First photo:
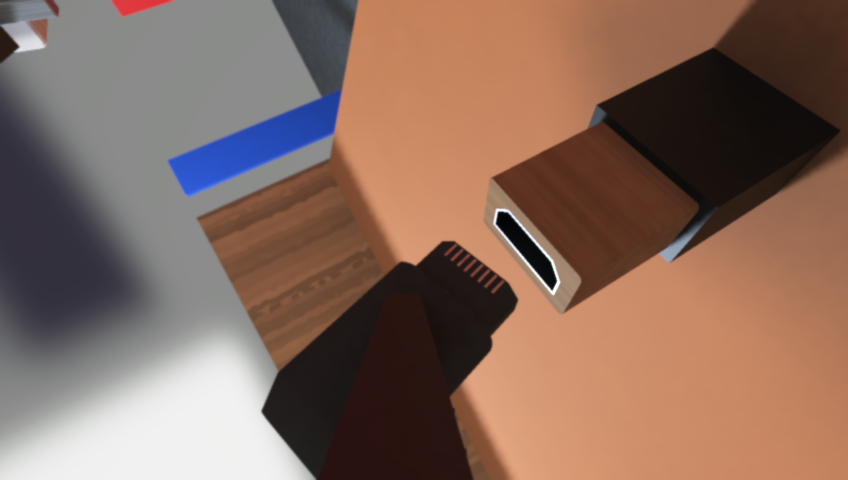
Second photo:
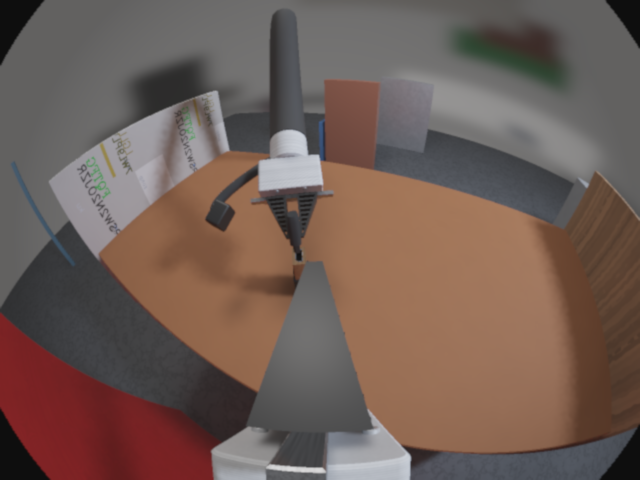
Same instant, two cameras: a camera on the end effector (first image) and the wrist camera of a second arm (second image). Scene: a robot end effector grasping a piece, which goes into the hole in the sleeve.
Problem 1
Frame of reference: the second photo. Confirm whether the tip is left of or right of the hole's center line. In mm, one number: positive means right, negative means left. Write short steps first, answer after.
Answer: Tip at [296, 249], hole at [298, 255]
Gap along the axis ≈ 12.3 mm
Pushed straight in, it lands at [297, 255]
Its miss has a component of 0.8 px left
Scale that way ≈ 0.78 px/mm
Offset = 0.8 / 0.78 = 1.0 mm
So: -1.0
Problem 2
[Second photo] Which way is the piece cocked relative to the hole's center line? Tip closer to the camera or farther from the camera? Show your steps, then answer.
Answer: Tip at [296, 249]
30 mm back along its center line: [293, 227]
If it were straight, that would be at [294, 231]
The difference has a component of 4.5 px farther from the camera
At about 0.56 px/mm, that's 4.5 / 0.56 = 8.0 mm
Its rear end leans asin(8.0 / 30) = 15° that way, so its tip points closer to the camera
So: closer
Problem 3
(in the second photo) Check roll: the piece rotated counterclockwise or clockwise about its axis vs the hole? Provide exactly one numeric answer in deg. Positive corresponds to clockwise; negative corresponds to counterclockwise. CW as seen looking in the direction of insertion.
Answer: 0
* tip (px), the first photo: [479, 270]
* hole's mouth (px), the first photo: [525, 246]
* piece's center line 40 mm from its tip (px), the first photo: [332, 418]
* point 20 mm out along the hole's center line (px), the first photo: [447, 290]
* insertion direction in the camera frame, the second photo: [0.02, 0.73, 0.69]
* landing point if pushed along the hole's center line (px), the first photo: [526, 243]
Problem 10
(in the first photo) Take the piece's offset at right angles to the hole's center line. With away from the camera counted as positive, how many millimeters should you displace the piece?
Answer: 1.0 mm
